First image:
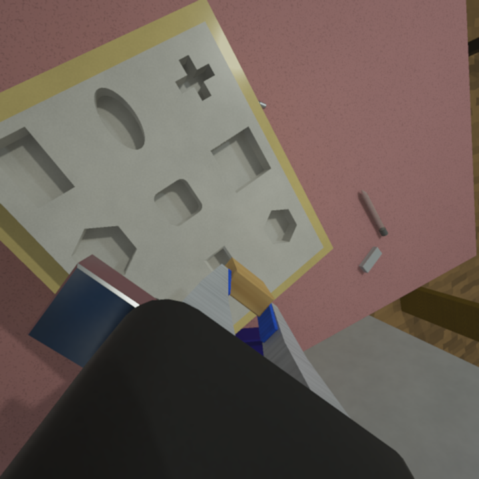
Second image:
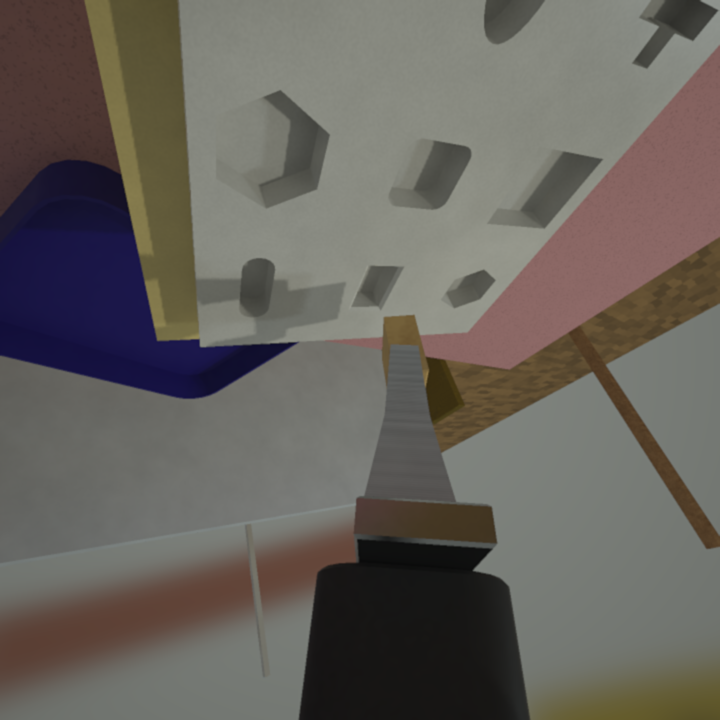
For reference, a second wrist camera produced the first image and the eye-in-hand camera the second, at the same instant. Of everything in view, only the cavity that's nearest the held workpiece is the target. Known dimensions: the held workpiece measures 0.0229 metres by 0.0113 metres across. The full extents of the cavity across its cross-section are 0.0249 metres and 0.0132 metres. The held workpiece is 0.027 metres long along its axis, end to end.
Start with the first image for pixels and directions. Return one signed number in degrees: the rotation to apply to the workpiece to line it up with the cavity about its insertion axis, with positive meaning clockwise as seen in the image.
17
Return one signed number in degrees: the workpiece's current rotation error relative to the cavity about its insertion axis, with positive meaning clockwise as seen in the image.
-17
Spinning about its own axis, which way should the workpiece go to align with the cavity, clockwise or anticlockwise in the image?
It should go clockwise.
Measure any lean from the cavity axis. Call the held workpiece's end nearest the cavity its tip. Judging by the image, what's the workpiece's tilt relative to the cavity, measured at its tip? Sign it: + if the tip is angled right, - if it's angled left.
15°
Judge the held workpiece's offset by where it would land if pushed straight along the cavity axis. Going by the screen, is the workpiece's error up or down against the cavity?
The error is up on the screen.
